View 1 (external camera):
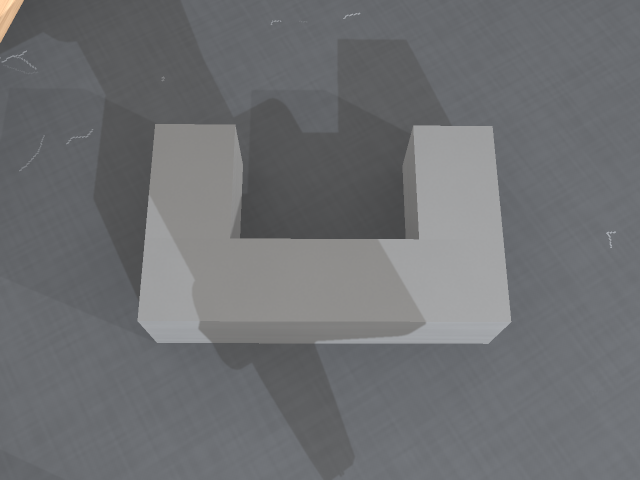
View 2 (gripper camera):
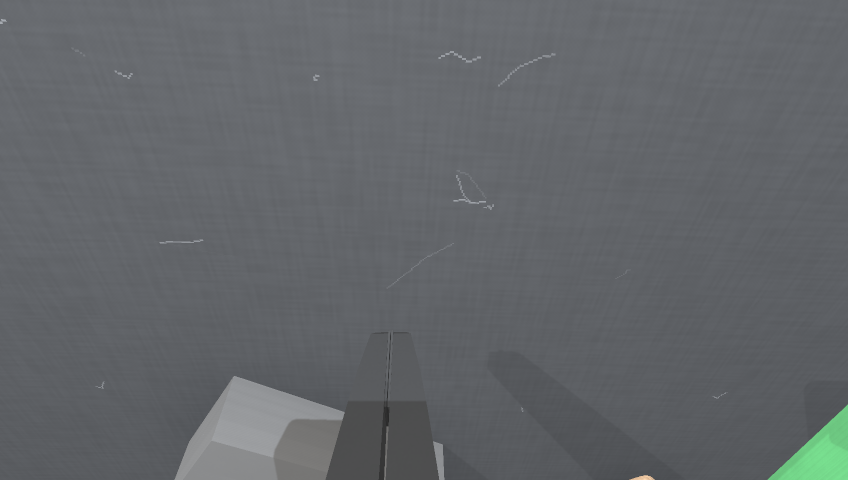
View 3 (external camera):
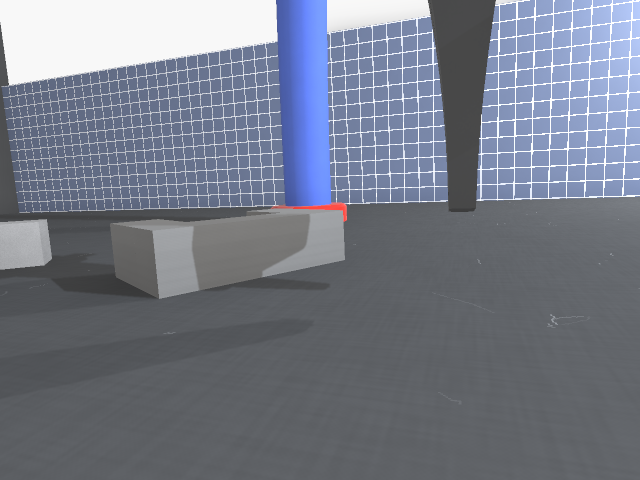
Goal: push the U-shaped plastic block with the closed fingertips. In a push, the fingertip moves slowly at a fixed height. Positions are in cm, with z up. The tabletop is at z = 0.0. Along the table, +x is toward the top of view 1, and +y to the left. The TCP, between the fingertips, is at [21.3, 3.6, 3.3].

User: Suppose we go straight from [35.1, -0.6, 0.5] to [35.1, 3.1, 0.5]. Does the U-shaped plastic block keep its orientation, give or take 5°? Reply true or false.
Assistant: false
